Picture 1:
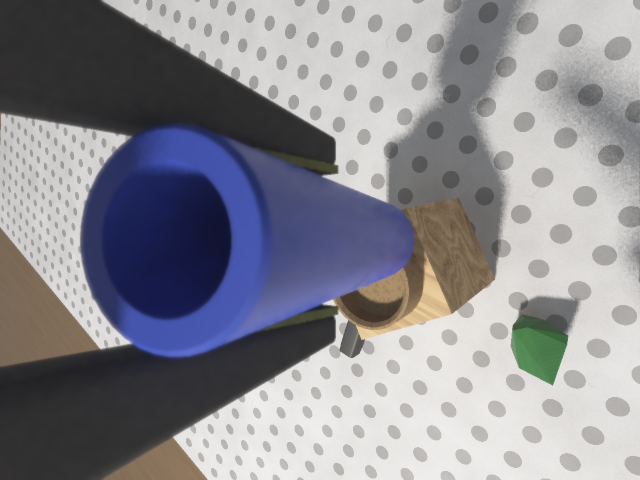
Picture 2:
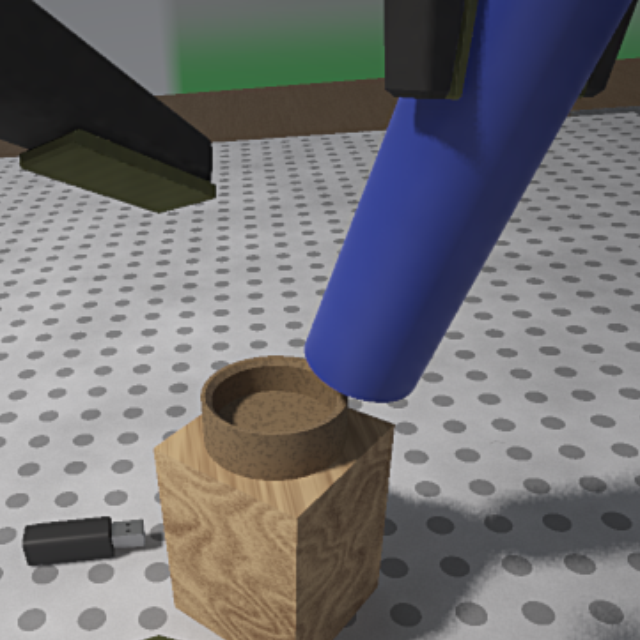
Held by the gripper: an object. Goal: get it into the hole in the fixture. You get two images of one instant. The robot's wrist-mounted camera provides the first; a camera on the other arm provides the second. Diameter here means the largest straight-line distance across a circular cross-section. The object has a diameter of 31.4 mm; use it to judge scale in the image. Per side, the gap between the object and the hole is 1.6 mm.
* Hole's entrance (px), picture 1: (366, 285)
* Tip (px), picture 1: (375, 240)
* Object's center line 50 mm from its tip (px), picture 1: (336, 240)
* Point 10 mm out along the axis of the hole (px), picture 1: (354, 290)
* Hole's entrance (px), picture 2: (273, 391)
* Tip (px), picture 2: (360, 361)
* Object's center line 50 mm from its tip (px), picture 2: (440, 191)
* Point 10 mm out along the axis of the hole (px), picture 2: (273, 360)
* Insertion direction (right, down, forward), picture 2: [0.08, 0.82, 0.57]
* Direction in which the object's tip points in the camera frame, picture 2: [-0.17, 0.68, 0.71]
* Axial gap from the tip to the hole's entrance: 7.4 mm
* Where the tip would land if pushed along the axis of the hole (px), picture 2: (359, 385)
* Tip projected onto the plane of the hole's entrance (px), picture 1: (383, 237)

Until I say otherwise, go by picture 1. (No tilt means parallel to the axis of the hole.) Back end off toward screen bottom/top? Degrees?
Toward screen top, 2°

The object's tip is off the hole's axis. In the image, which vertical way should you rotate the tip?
Up

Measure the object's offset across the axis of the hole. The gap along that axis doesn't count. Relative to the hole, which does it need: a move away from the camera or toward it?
away

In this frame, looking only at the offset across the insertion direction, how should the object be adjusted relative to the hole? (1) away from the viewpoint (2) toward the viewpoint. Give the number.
1

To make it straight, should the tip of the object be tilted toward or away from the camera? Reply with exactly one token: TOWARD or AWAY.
TOWARD

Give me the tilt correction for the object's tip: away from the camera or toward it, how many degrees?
Toward the camera, 18°

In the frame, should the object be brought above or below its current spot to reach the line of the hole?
Below

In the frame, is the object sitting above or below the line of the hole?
Above

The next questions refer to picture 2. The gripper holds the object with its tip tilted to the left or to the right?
The tip is tilted to the left.

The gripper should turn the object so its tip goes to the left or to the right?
So the tip goes to the right.
